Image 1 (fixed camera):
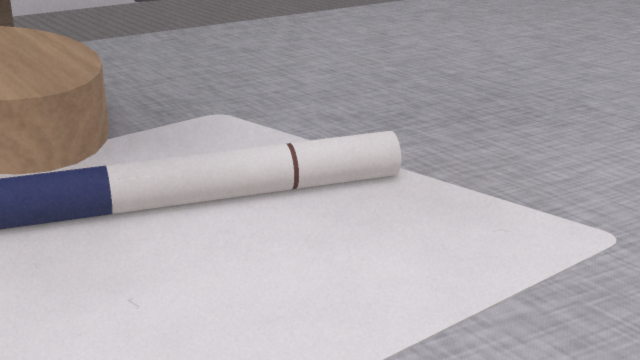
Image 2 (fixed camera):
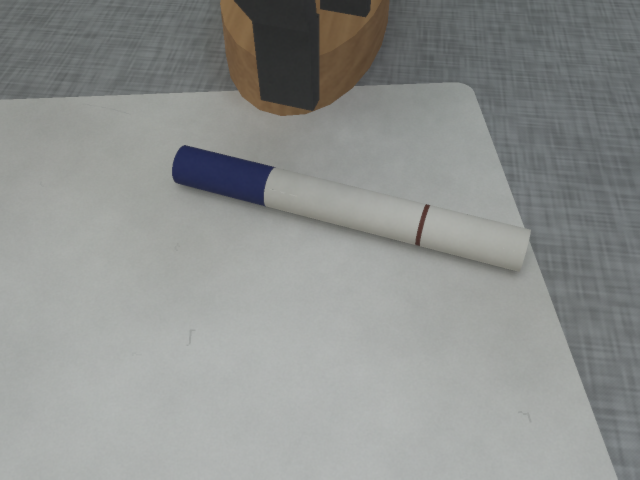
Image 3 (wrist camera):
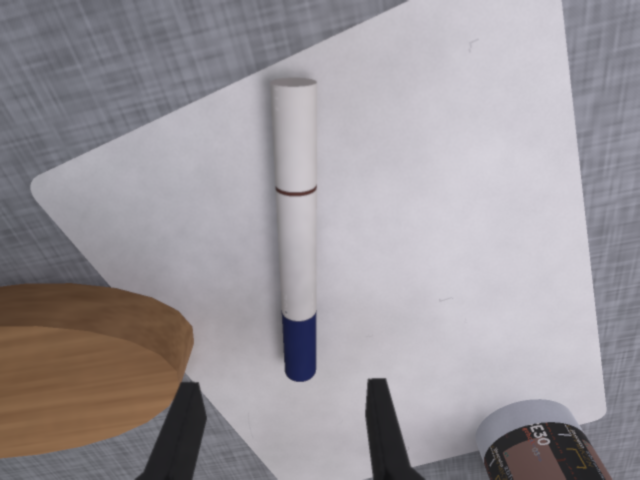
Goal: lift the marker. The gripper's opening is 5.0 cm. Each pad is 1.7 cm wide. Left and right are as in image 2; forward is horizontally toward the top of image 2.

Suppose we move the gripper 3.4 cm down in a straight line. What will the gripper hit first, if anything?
Nothing
